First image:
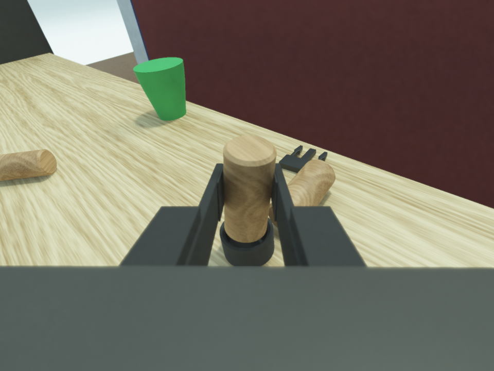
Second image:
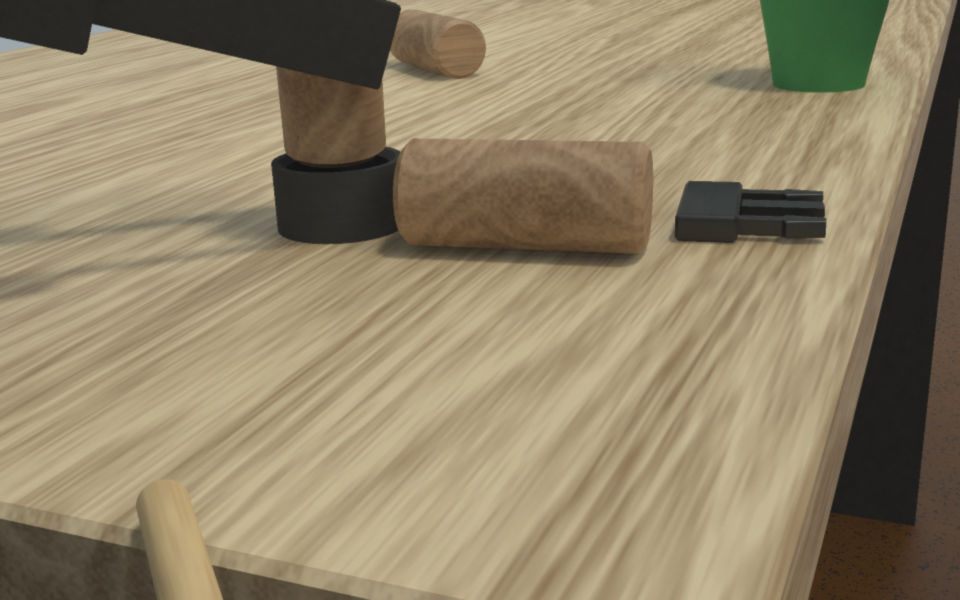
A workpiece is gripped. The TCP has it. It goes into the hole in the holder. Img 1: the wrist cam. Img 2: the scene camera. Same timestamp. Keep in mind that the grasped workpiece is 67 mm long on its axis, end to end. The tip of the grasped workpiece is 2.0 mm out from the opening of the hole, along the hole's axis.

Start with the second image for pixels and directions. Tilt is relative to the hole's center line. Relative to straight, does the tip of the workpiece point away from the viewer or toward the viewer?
away

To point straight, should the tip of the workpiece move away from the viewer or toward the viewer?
toward

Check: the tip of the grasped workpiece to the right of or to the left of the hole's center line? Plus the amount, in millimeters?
0 mm
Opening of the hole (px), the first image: (246, 229)
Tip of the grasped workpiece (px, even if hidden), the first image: (245, 227)
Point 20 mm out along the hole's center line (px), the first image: (243, 208)
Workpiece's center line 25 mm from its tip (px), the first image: (246, 202)
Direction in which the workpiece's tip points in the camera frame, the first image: [-0.04, 0.75, 0.65]
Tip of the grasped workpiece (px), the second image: (336, 151)
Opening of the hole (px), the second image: (337, 158)
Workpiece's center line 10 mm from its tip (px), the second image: (333, 119)
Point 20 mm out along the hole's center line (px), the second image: (331, 90)
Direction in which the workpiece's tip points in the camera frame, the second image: [0.02, 0.88, 0.48]
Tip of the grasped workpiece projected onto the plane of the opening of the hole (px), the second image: (336, 158)
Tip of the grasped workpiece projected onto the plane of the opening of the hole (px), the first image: (245, 229)
